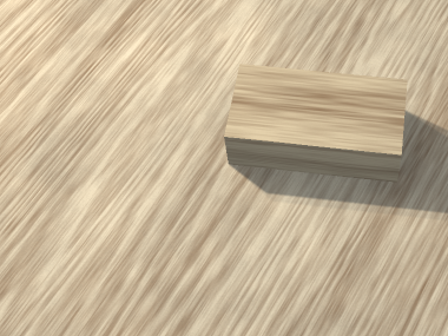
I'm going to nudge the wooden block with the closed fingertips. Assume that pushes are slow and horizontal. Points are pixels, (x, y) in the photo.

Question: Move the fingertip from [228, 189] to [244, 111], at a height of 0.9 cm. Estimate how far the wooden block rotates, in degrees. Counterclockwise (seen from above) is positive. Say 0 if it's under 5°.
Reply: -33
